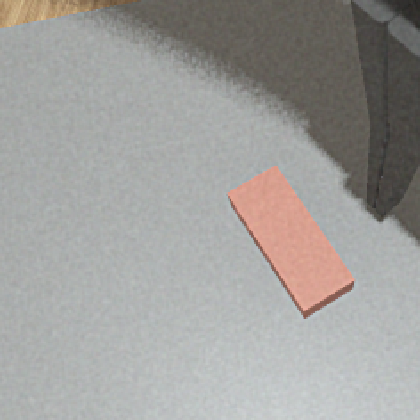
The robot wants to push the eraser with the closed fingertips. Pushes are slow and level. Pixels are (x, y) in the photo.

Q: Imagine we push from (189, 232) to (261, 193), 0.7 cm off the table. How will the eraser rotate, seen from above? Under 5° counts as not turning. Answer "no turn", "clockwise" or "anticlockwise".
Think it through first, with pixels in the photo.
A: In the photo, it goes mostly right.
The center of mass is at (290, 241).
The push's line passes above the center of mass.
Pushing right, above the center of mass, turns it clockwise.
Answer: clockwise
